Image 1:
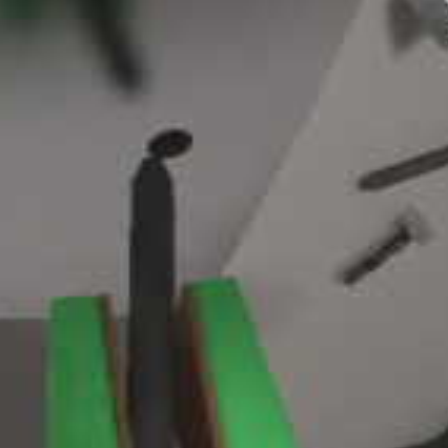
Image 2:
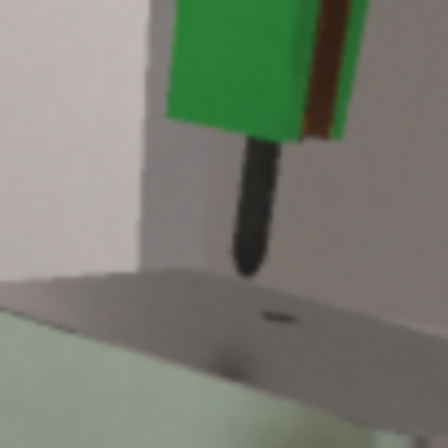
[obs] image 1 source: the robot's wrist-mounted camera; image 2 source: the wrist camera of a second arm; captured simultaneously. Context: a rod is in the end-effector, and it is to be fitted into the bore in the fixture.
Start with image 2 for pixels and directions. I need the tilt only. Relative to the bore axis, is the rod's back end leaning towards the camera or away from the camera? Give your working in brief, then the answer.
If it were straight, the rod would be seen about 80° from end-on
It's seen about 70° from end-on
Its back end leans 80 - 70 = 10° towards the camera, so its leading end points away from the camera
=> towards
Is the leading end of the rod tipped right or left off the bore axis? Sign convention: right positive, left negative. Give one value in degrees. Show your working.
Leading end at (246, 275)
10 mm back along its center line: (256, 199)
If it were straight, that would be at (257, 196)
The difference has a component of 1.1 px left
At about 8.08 px/mm, that's 1.1 / 8.08 = 0.1 mm
Its back end leans asin(0.1 / 10) = 1° that way, so its leading end points right
=> 1
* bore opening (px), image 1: (170, 144)
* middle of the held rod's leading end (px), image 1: (152, 162)
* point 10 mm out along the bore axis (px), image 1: (188, 219)
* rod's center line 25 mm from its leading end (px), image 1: (150, 393)
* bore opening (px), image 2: (279, 317)
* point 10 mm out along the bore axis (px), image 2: (291, 240)
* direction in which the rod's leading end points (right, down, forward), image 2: [-0.13, 0.93, 0.34]
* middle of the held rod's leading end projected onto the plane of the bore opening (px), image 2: (240, 313)
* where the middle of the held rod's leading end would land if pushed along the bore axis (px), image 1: (143, 125)
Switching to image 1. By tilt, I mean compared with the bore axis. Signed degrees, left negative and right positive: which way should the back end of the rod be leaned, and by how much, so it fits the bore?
+10°
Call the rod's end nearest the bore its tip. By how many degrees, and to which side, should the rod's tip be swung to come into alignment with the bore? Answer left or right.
10 degrees, left
